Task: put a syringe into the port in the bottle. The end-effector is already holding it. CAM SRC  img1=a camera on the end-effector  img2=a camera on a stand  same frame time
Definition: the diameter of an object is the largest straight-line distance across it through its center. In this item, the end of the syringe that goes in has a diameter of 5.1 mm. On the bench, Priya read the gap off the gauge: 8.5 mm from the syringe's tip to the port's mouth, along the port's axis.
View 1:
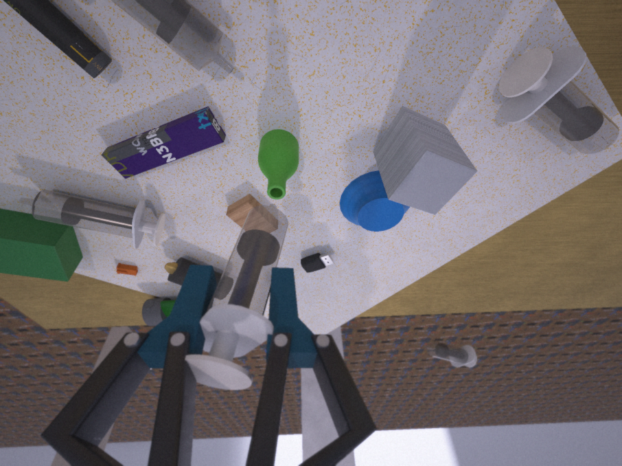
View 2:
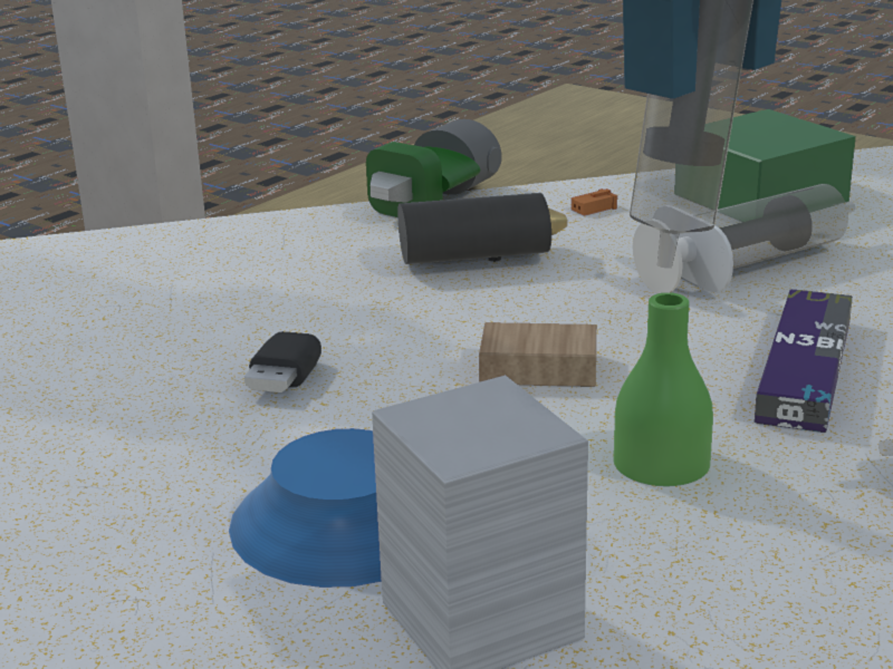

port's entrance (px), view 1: (276, 192)
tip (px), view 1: (273, 206)
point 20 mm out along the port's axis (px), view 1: (274, 216)
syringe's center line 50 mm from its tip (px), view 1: (248, 276)
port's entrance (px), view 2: (668, 300)
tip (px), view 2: (664, 266)
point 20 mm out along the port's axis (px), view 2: (672, 229)
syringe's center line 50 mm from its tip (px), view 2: (694, 77)
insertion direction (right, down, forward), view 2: [0.03, 0.90, 0.43]
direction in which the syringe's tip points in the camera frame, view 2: [-0.10, 0.94, 0.32]
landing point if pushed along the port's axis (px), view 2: (663, 295)
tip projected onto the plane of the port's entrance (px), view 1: (273, 196)
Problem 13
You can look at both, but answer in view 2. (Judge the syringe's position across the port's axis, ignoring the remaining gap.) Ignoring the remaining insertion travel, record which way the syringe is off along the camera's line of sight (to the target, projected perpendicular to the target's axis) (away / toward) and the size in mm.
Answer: Away, 3 mm
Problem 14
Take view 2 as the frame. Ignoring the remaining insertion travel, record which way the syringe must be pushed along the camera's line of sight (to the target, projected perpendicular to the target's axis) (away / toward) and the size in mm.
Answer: Toward, 3 mm
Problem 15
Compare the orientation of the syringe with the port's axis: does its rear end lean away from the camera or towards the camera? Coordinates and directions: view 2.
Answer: away
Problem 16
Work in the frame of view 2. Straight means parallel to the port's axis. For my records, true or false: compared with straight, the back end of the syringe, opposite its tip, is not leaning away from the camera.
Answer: False
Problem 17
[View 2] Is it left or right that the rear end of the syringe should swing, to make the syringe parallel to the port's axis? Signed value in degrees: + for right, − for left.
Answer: -6
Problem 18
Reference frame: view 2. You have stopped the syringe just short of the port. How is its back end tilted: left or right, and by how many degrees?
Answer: Right, 6°
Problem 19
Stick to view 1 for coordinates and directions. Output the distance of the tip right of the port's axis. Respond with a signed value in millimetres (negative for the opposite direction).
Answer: -1
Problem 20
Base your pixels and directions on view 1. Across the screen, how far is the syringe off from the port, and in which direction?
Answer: 1 mm to the left
